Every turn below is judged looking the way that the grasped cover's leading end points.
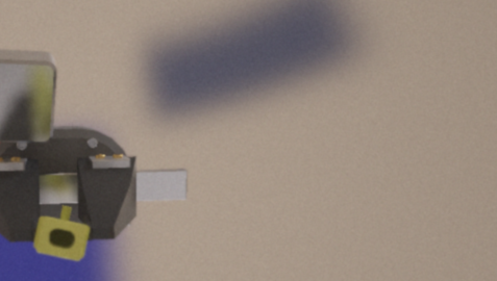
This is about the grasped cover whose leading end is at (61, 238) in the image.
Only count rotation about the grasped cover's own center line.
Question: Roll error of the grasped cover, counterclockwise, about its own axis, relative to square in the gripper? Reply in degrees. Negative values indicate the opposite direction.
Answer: 14

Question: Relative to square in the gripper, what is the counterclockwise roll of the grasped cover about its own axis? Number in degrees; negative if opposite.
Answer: 14
